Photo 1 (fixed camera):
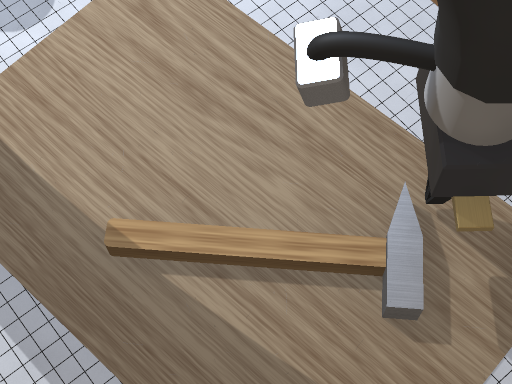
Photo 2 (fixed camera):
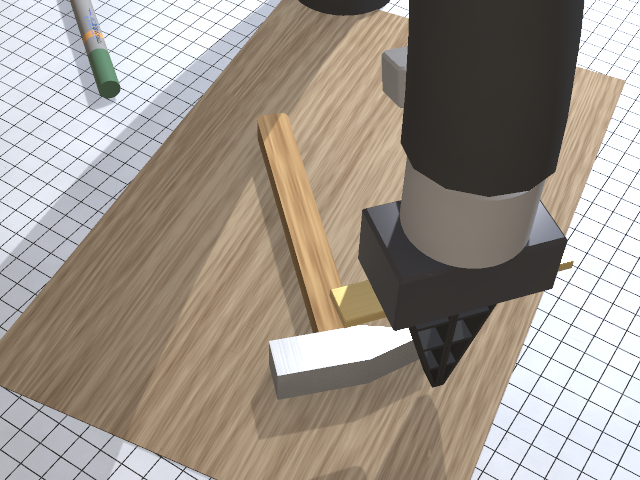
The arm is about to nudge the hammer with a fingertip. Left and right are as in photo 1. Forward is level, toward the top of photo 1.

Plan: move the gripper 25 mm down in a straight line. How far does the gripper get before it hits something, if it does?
About 12 mm
